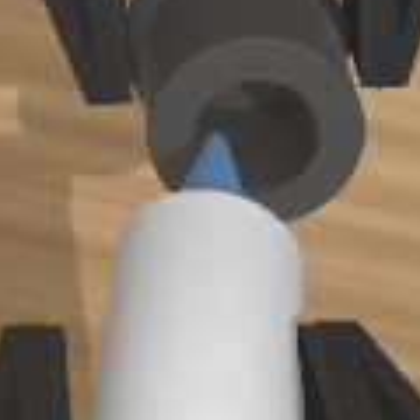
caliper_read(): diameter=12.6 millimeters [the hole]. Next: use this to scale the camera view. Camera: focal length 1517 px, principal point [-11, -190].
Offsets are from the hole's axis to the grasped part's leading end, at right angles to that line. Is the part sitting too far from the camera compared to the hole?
No

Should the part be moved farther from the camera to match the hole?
Yes

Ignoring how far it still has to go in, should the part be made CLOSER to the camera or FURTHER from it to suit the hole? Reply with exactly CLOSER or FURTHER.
FURTHER

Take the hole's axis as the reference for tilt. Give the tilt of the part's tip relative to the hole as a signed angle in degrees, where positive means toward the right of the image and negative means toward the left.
+9°

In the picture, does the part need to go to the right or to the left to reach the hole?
It needs to go to the right.

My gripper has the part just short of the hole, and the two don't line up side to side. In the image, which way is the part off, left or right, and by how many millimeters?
Left, 4 mm

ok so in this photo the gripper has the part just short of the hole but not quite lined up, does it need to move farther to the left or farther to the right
farther to the right

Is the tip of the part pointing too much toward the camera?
Yes
